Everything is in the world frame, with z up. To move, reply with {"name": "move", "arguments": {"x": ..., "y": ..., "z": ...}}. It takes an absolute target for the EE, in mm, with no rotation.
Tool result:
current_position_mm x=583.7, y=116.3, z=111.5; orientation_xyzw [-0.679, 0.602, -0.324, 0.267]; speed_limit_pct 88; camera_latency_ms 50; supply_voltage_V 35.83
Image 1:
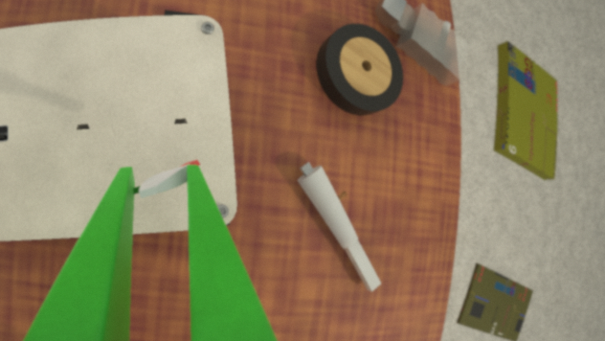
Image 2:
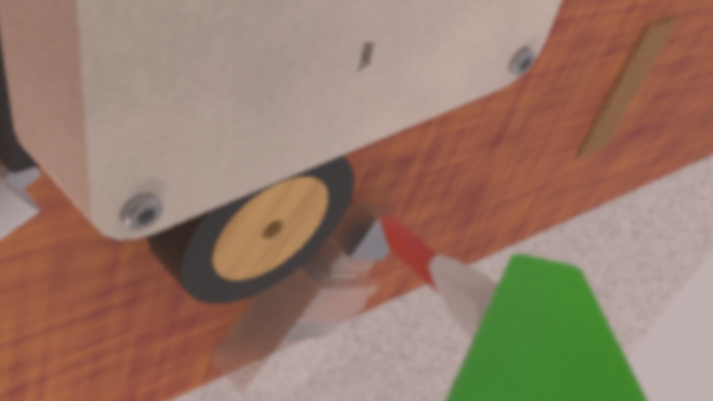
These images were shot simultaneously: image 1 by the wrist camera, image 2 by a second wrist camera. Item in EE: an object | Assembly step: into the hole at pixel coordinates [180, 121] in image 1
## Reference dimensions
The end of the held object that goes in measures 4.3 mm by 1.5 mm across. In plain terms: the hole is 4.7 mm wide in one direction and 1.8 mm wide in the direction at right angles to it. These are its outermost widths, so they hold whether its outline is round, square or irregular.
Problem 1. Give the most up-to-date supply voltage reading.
35.83 V
